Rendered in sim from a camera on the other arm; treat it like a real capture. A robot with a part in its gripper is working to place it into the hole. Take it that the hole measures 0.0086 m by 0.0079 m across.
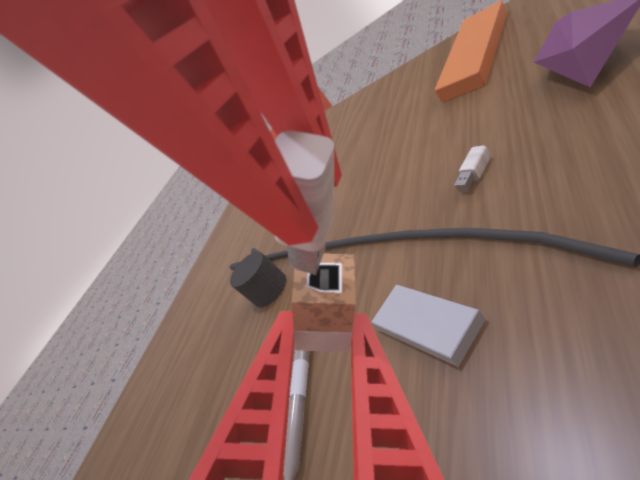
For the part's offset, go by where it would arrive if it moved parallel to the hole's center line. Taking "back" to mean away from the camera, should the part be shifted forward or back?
forward

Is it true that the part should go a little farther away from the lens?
No

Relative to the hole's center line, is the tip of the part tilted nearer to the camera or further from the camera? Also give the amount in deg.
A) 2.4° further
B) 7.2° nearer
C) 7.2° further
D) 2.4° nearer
C

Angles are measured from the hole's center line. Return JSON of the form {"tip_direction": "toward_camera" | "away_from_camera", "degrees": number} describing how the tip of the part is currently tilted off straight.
{"tip_direction": "away_from_camera", "degrees": 7.2}

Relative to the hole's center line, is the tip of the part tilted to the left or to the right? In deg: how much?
1.5° right

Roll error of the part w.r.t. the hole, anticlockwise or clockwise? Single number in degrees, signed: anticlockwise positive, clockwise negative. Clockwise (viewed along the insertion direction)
-15.4

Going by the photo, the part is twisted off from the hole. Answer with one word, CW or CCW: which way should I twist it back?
CCW

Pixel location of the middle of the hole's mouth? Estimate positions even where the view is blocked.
(324, 277)

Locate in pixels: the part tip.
(306, 258)

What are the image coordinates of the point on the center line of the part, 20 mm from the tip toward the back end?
(303, 205)

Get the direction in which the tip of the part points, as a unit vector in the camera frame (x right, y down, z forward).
[0.02, 0.61, 0.79]

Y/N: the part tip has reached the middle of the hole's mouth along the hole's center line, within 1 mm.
no

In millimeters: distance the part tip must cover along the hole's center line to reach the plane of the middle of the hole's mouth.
5.9 mm

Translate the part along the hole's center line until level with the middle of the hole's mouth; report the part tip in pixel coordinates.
(307, 273)

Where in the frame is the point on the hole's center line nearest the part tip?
(324, 262)

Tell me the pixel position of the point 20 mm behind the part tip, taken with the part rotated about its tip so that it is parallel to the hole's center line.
(305, 197)
